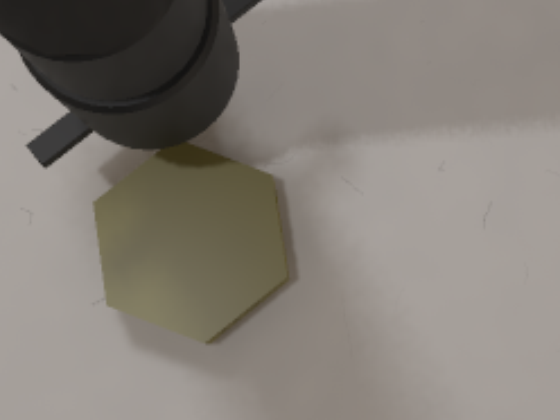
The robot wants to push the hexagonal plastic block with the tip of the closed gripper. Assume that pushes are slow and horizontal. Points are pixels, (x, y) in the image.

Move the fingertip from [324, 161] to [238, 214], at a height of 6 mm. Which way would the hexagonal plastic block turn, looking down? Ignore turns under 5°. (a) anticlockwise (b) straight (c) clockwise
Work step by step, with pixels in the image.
In the image, it goes mostly left.
The center of mass is at [192, 241].
The push's line passes through the center of mass.
Pushing left, through the center of mass, slides it with almost no turn.
Answer: b
